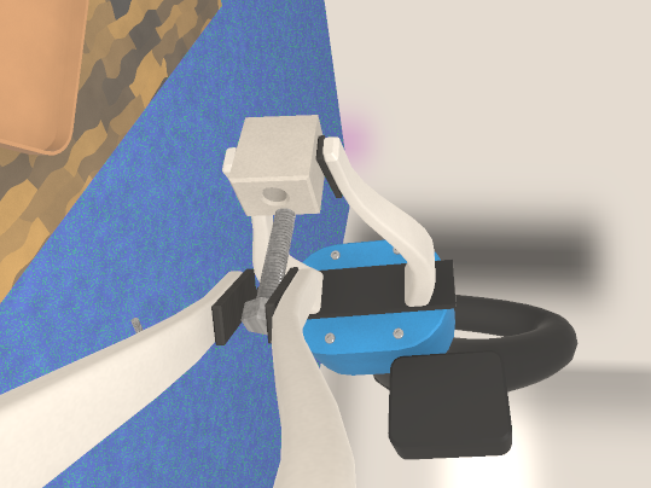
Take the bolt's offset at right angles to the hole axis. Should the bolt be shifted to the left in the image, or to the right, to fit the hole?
It should be shifted to the left.
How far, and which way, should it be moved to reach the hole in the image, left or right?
4.0 mm left
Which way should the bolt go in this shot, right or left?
It should go left.
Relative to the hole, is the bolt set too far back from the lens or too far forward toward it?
Too far forward toward the lens, 1.8 mm.
